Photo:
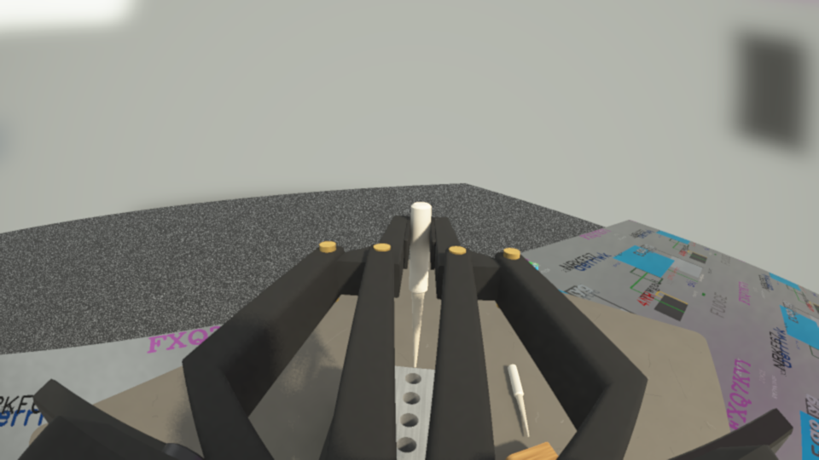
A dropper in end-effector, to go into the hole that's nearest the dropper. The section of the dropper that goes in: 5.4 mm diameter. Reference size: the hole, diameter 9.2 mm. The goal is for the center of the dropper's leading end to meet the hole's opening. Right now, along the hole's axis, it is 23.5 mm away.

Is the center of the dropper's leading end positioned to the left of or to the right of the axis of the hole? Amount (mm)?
0.1 mm right

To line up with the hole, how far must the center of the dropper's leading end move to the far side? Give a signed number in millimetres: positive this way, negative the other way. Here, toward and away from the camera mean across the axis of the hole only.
+0.8

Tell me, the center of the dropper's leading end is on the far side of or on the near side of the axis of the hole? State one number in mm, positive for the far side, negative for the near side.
-0.8

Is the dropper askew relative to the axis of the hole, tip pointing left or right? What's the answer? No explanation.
right
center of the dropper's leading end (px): (415, 366)
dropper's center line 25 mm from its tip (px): (416, 324)
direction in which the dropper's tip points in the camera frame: [-0.03, 0.95, 0.31]
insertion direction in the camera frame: [-0.08, 0.95, 0.31]
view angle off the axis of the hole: 43°
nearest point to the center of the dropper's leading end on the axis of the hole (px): (414, 365)
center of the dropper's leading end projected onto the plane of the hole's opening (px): (411, 399)
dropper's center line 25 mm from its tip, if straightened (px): (419, 324)
